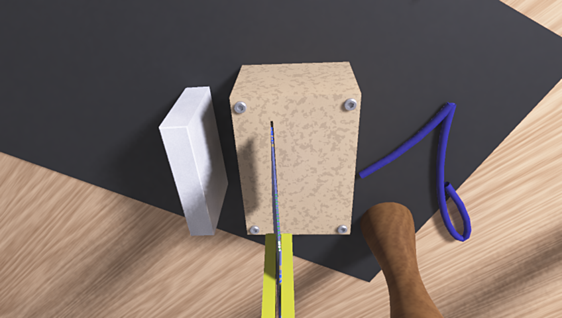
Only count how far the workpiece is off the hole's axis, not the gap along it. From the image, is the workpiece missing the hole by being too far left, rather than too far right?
Yes
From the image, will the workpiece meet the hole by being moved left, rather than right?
No
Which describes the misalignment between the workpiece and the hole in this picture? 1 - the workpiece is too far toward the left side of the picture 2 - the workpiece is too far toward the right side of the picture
1
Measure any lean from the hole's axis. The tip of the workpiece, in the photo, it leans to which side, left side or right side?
left
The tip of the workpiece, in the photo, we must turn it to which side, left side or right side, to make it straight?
right
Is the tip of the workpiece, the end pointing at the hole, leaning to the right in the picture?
No
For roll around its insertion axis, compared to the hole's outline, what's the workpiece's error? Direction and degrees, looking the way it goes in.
Clockwise 3°
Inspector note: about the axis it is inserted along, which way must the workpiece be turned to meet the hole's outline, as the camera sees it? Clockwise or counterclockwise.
counterclockwise
